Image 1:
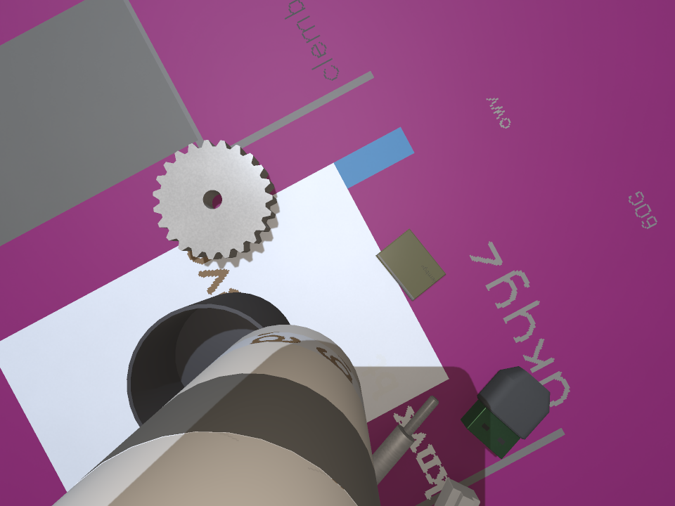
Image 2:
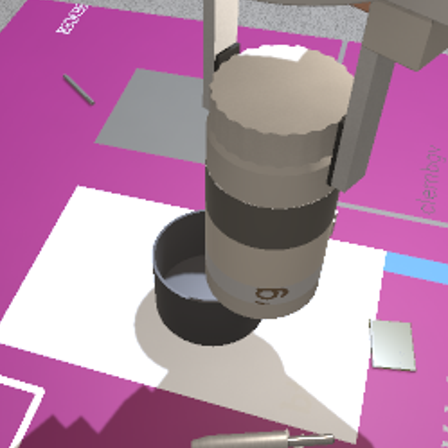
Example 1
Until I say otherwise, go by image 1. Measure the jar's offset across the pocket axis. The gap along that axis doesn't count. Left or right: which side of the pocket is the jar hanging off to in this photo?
right
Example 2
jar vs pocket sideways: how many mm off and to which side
26.6 mm, right
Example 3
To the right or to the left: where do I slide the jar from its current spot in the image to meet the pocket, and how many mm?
To the left, 26.6 mm
